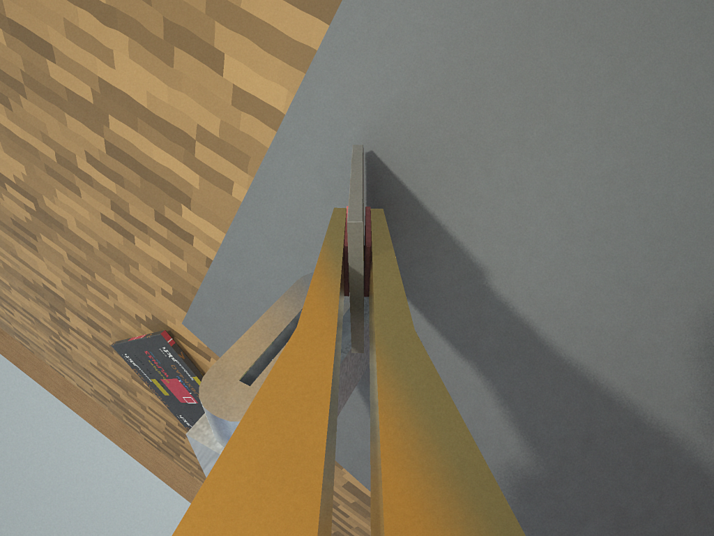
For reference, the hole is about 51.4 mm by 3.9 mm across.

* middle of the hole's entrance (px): (294, 325)
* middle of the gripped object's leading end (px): (358, 295)
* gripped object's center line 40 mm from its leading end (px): (356, 182)
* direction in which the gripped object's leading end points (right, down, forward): [0.02, 0.81, 0.58]
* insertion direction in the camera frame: [-0.02, 0.79, 0.61]
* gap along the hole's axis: 9 mm
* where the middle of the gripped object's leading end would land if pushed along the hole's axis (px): (358, 314)

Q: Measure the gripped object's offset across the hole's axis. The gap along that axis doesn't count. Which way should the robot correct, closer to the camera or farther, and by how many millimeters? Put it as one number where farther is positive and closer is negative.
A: -3 mm

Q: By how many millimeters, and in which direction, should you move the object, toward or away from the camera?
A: 3 mm toward the camera

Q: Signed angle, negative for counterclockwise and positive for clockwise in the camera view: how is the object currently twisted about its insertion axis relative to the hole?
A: -26°

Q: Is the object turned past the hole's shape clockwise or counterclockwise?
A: counterclockwise

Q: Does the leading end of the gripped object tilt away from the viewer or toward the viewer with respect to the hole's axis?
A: toward

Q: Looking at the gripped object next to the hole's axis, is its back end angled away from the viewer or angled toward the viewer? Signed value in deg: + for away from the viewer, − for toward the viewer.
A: +2

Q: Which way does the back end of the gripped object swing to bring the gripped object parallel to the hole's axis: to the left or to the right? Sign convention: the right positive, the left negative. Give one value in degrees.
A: +2
